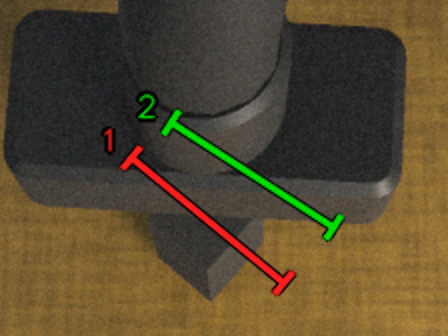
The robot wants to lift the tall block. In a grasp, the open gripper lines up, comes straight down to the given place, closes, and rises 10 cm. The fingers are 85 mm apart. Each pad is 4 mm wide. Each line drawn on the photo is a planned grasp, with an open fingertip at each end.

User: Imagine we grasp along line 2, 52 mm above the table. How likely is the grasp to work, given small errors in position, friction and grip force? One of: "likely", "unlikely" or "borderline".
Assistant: unlikely
